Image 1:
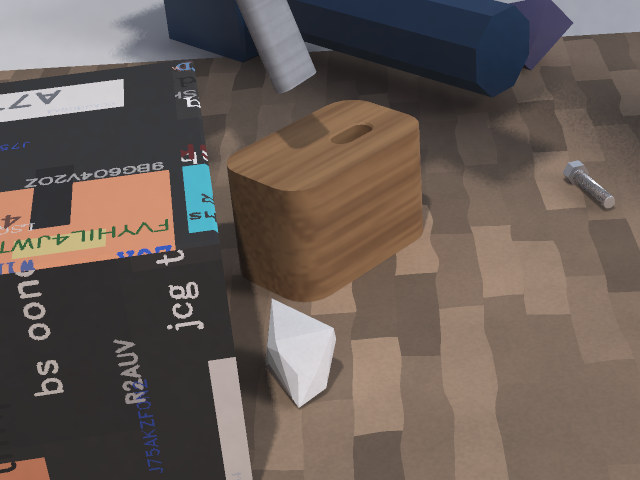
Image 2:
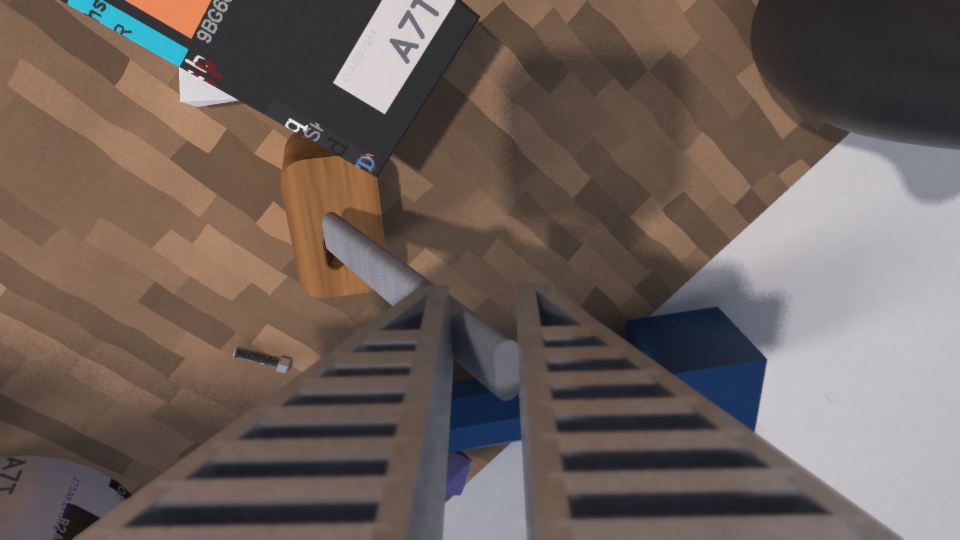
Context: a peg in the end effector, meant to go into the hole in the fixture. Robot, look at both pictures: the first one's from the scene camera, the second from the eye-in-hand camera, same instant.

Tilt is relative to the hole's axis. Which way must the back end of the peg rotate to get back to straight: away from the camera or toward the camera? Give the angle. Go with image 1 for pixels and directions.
Toward the camera, 8.9°

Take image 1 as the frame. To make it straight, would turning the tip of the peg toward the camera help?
No

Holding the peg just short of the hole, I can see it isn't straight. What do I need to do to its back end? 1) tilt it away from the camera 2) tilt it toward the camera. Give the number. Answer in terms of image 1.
2

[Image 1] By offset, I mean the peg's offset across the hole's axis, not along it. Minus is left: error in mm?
-10.3 mm

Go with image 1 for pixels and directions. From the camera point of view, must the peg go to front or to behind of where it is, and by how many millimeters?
To behind, 8.5 mm

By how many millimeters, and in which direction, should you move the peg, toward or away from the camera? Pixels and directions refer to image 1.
8.5 mm away from the camera

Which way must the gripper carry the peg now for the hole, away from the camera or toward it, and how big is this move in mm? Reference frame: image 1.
Away from the camera, 8.5 mm.

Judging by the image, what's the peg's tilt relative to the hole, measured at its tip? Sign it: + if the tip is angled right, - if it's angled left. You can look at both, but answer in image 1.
17.4°
